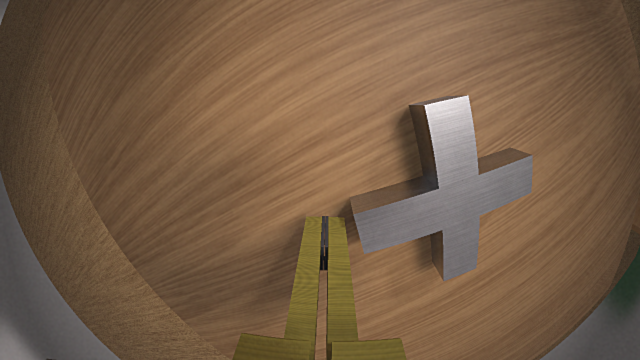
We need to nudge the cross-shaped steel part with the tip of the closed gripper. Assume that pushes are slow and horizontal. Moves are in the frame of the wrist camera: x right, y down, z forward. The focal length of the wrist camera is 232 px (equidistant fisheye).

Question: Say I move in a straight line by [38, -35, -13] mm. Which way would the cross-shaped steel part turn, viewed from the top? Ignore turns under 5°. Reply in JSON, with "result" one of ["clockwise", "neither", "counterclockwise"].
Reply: {"result": "clockwise"}
